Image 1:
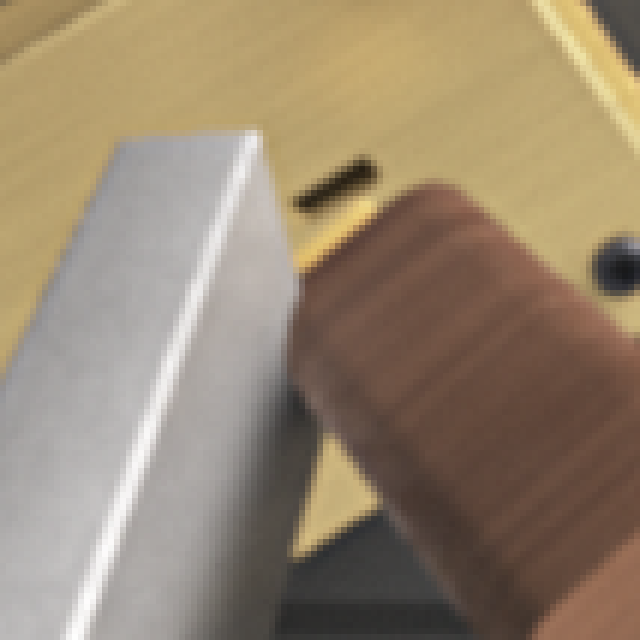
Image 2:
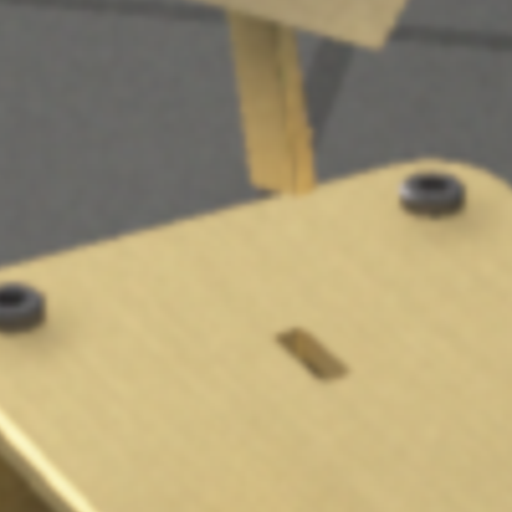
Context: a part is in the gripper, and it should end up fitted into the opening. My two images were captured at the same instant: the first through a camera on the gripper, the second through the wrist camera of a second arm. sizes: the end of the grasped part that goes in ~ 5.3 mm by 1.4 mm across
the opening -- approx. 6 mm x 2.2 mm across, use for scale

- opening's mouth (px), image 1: [333, 192]
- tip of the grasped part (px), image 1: [335, 236]
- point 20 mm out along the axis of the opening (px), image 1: [326, 334]
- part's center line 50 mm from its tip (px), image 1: [599, 523]
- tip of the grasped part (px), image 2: [284, 187]
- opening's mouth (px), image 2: [312, 354]
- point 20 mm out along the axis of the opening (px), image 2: [314, 32]
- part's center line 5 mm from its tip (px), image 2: [271, 99]
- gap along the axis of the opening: 10.4 mm
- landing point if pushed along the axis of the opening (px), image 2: [284, 351]
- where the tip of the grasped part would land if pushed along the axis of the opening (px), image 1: [338, 168]

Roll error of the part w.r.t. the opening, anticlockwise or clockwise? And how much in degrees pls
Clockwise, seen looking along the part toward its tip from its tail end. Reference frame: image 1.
anticlockwise, 1°

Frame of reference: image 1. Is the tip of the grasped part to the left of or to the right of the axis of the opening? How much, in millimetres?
right, 0.2 mm

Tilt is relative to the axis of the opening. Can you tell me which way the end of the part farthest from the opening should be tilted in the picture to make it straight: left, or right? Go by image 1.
Left

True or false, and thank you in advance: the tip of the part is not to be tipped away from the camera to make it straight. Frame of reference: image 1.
True

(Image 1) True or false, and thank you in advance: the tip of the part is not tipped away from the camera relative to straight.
False

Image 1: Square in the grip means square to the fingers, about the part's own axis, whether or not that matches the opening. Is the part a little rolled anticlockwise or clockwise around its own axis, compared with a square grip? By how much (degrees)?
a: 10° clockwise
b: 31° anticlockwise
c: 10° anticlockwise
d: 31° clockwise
b

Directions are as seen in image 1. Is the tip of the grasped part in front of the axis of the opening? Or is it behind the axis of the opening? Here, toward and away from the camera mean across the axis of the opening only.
in front
